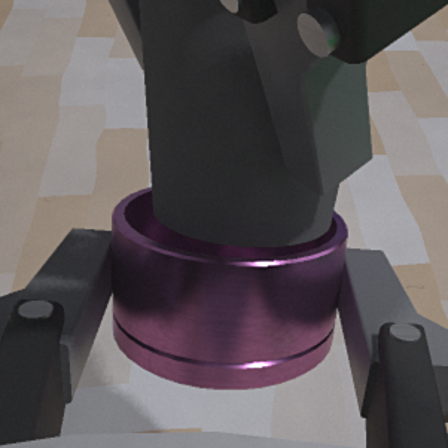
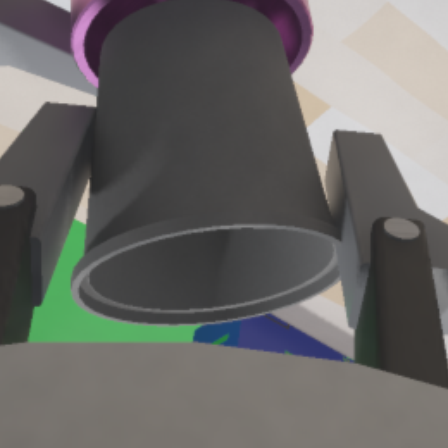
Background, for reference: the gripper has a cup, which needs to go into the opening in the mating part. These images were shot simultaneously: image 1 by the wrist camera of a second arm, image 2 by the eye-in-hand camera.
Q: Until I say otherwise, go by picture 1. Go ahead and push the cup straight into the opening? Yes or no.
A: Yes. It's lined up and straight, so slide it straight in.
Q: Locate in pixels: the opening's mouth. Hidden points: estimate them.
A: [232, 215]
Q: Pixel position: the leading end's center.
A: [243, 213]
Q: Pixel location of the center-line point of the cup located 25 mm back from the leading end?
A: [254, 73]
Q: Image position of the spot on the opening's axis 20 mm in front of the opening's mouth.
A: [240, 104]
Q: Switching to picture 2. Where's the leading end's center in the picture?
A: [193, 56]
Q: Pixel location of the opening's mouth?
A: [195, 48]
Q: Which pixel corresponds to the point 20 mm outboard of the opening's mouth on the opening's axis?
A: [205, 146]
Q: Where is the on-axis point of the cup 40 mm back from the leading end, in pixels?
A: [214, 267]
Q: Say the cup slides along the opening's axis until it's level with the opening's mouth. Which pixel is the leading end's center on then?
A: [193, 56]
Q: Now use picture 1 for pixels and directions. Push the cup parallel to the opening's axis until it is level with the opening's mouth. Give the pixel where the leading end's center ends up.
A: [243, 214]
